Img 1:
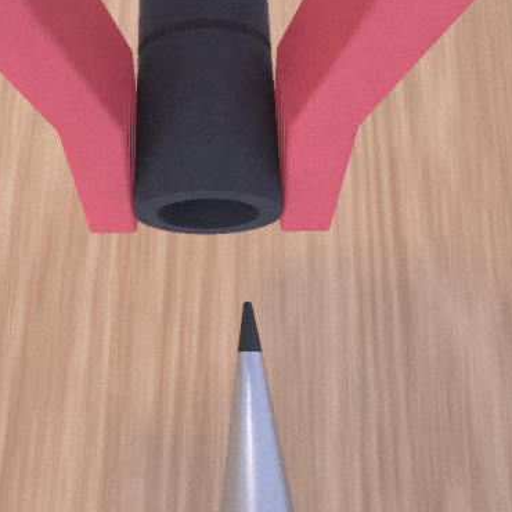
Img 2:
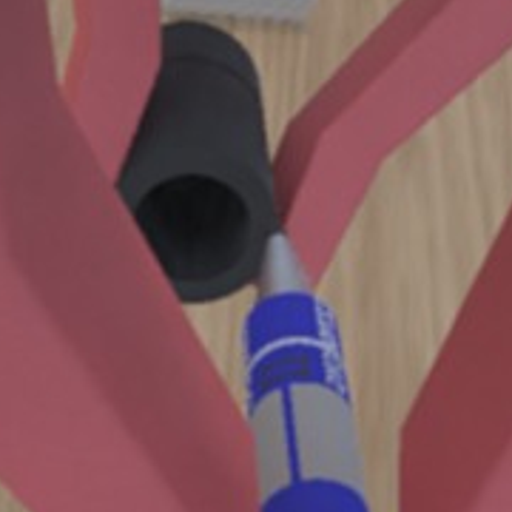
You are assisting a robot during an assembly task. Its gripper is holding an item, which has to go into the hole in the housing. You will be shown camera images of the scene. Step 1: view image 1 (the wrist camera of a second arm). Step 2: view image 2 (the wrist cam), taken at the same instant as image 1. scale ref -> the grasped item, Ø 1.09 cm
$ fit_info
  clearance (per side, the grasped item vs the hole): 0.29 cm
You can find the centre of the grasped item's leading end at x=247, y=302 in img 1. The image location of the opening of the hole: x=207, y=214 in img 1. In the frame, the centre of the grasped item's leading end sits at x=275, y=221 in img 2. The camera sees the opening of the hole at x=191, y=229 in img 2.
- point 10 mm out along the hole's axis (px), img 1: x=209, y=276
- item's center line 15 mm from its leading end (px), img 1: x=253, y=425
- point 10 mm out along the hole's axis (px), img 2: x=193, y=266
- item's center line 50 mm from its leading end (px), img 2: x=306, y=467
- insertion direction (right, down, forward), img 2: [-0.04, -0.67, 0.74]
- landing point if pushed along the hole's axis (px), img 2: x=267, y=160
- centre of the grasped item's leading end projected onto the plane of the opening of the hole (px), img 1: x=242, y=186

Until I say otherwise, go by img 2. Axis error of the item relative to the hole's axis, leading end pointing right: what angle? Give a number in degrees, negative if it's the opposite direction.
0

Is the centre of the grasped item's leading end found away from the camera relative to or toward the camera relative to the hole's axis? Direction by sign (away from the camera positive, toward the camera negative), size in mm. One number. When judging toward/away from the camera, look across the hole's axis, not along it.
-9.2
